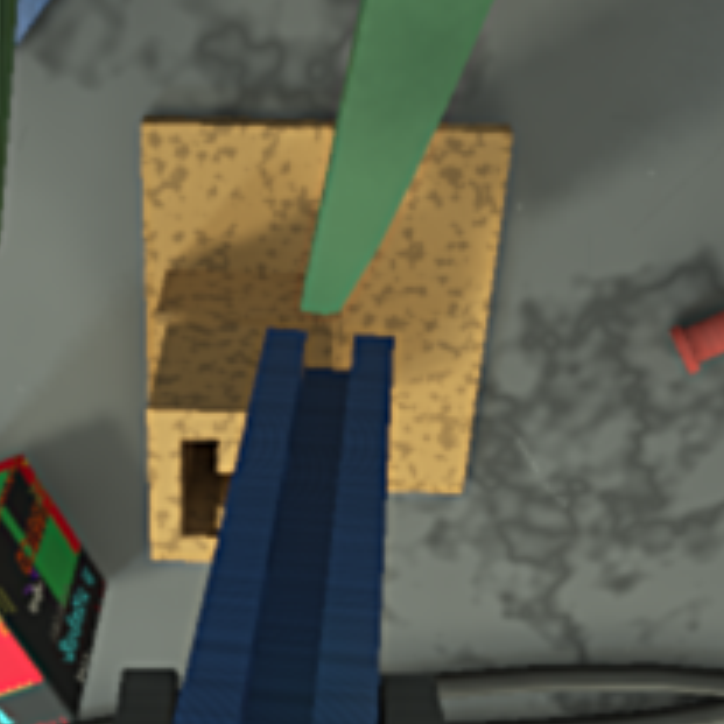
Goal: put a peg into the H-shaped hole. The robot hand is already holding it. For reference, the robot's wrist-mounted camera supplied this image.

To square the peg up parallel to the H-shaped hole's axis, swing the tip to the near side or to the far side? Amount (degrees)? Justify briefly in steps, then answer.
Tip at (327, 387)
50 mm back along its center line: (301, 576)
If it were straight, that would be at (330, 578)
The difference has a component of 0.4 px to the near side
At about 6.16 px/mm, that's 0.4 / 6.16 = 0.1 mm
Its back end leans asin(0.1 / 50) = 0° that way
Final answer: 0 deg

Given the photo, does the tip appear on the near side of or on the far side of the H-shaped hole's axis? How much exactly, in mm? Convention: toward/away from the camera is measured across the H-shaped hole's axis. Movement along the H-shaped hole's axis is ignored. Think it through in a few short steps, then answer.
Tip at (327, 387), H-shaped hole at (239, 491)
Gap along the axis ≈ 0.9 mm
Pushed straight in, it lands at (326, 385)
Its miss has a component of 109.2 px to the near side
Scale that way ≈ 5.1 px/mm
Offset = 109.2 / 5.1 = 21.4 mm
Final answer: Near side, 21.4 mm

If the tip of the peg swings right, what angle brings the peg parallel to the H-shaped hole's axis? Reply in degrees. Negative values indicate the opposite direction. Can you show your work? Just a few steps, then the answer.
Tip at (327, 387)
50 mm back along its center line: (301, 576)
If it were straight, that would be at (330, 578)
The difference has a component of 29.3 px left
At about 7.81 px/mm, that's 29.3 / 7.81 = 3.8 mm
Its back end leans asin(3.8 / 50) = 4° that way, so its tip points right
Final answer: -4

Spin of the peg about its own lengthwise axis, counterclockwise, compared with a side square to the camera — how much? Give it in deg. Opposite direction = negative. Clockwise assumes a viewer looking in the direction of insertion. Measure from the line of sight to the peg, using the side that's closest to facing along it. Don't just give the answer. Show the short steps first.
Across its tip, its midline runs from (265, 383) to (389, 392)
Square to the camera, that would run from (265, 379) to (389, 395)
So it's rolled about 4° counterclockwise
Final answer: 4
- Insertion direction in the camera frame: [0.06, -0.57, 0.82]
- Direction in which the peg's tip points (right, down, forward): [0.14, -0.56, 0.82]
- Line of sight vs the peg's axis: 29 deg
